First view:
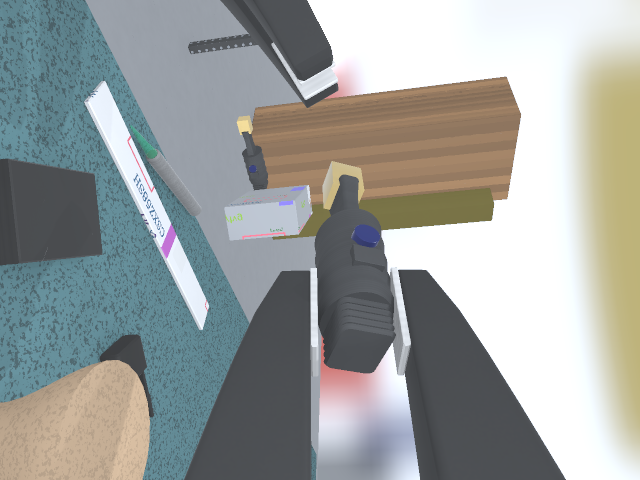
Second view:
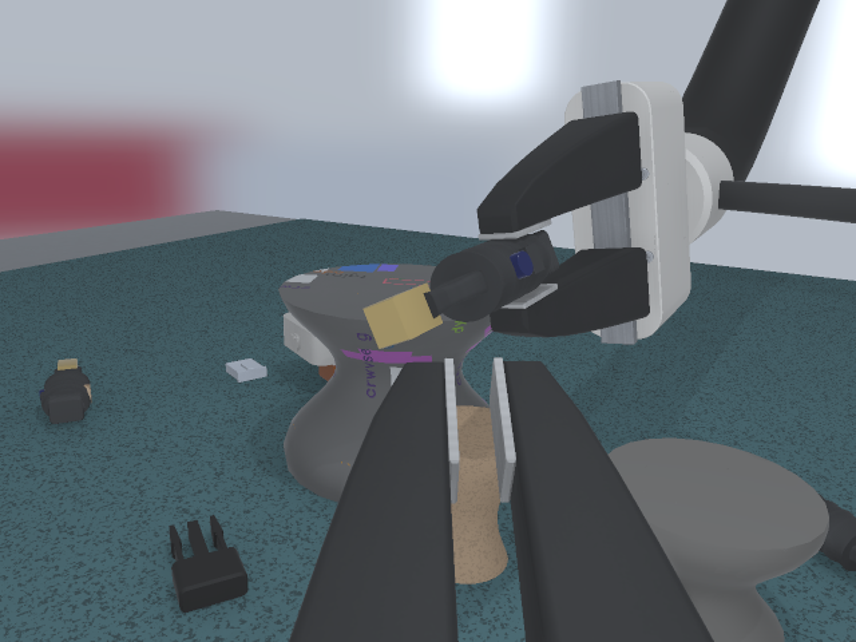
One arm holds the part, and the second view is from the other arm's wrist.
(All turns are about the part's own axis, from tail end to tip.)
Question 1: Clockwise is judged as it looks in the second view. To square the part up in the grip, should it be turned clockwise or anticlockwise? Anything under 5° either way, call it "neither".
clockwise
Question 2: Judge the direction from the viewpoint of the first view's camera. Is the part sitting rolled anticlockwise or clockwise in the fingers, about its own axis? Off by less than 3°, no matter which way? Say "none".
clockwise
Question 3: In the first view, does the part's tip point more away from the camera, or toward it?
away
